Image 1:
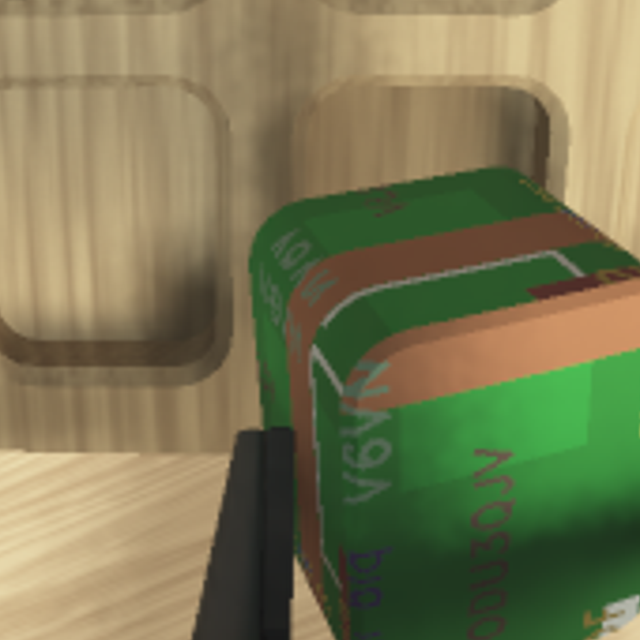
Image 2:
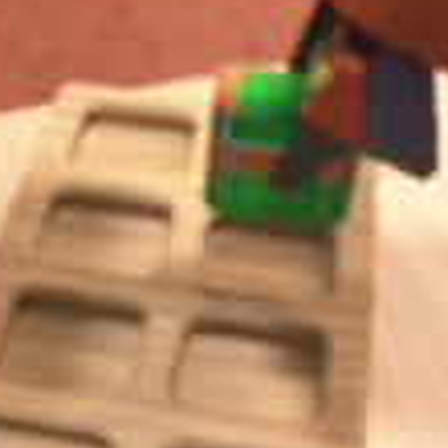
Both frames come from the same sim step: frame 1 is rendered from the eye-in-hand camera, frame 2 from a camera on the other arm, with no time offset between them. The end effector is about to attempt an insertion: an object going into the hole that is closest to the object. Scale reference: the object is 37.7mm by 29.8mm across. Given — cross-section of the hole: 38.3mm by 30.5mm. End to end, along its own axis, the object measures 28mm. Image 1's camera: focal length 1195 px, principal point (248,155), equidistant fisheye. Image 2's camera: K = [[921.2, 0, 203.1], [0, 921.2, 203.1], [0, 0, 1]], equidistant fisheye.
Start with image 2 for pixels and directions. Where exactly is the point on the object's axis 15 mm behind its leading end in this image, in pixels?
(282,140)
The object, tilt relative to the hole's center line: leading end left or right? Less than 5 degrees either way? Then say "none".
none
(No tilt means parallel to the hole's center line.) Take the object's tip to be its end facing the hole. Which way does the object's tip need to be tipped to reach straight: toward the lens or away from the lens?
Away from the lens, by 14°.
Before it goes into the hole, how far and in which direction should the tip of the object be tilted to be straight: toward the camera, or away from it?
14° away from the camera
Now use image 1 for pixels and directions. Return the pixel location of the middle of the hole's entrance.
(428,237)
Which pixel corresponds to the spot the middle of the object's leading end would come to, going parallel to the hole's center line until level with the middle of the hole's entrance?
(367,235)
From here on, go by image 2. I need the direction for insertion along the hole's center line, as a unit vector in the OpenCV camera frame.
[-0.04, 0.71, 0.71]
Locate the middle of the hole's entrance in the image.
(268,250)
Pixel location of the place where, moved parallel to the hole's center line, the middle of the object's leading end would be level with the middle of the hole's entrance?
(264,270)
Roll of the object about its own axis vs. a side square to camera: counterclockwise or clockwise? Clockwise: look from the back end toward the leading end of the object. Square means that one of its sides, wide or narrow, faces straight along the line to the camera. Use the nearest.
counterclockwise
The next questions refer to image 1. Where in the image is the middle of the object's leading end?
(400,353)
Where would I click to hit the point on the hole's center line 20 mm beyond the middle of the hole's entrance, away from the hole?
(455,306)
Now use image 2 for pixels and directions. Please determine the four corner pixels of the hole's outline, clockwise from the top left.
(211,205), (335,222), (329,299), (195,280)
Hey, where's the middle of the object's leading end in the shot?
(274,191)
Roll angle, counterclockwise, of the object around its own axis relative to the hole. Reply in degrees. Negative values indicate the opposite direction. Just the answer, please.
5
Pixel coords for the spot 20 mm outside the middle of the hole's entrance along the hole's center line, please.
(275,202)
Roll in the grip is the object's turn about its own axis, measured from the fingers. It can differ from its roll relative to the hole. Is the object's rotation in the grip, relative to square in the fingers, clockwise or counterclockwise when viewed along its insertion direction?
Counterclockwise
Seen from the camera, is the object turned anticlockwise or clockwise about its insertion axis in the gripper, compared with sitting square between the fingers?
Anticlockwise
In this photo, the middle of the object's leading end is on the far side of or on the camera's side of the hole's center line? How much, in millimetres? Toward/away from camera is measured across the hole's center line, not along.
camera's side, 7.7 mm
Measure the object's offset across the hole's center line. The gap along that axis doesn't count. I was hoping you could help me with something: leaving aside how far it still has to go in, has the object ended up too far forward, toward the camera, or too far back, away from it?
forward
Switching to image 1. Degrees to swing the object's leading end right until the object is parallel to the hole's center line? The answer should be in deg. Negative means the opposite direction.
13
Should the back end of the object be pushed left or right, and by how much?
Left, 13°
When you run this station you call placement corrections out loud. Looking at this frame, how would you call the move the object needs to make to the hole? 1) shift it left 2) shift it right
2
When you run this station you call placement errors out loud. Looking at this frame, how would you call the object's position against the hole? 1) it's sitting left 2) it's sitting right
1
